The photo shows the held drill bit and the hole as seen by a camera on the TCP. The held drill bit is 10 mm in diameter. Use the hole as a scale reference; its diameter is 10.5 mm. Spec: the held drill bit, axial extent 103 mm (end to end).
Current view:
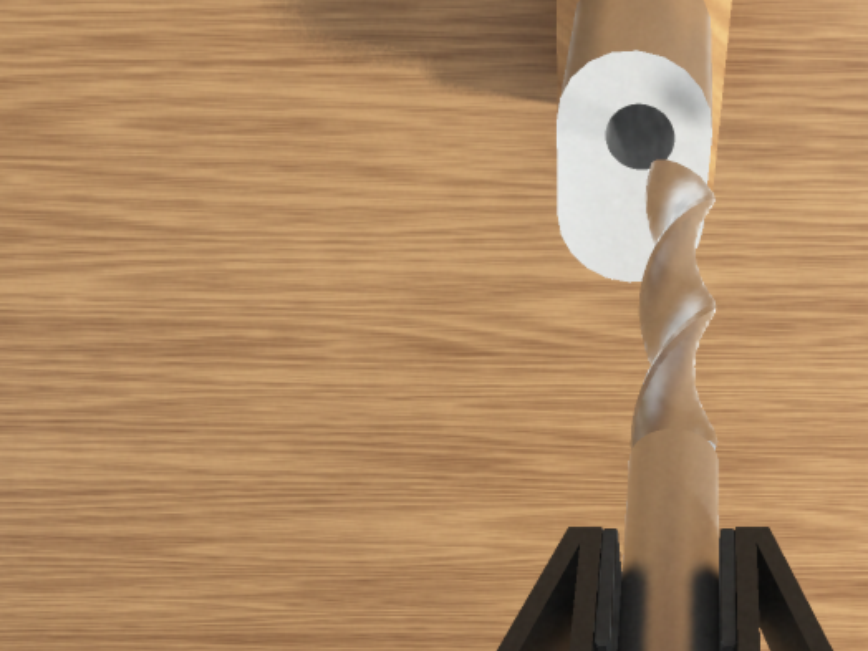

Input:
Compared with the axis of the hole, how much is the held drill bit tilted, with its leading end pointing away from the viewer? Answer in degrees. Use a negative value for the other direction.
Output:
-1
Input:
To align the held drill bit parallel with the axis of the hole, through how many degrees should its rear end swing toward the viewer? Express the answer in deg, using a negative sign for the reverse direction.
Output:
1
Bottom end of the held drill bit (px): [681, 180]
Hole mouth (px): [640, 137]
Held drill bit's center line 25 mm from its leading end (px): [678, 285]
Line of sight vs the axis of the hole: 28 degrees
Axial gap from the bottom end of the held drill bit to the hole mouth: 11.8 mm
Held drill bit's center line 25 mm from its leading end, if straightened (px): [678, 281]
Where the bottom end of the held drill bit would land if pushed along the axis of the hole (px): [682, 139]
